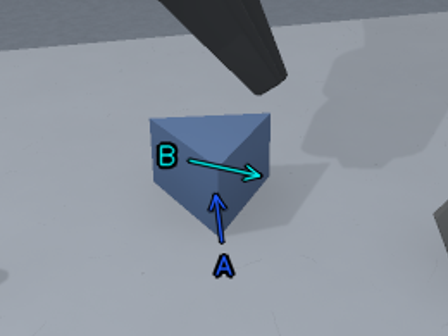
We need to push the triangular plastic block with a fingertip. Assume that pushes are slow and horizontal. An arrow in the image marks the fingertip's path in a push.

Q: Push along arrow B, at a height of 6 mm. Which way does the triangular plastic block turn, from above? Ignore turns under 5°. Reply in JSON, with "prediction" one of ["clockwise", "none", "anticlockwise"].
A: {"prediction": "clockwise"}
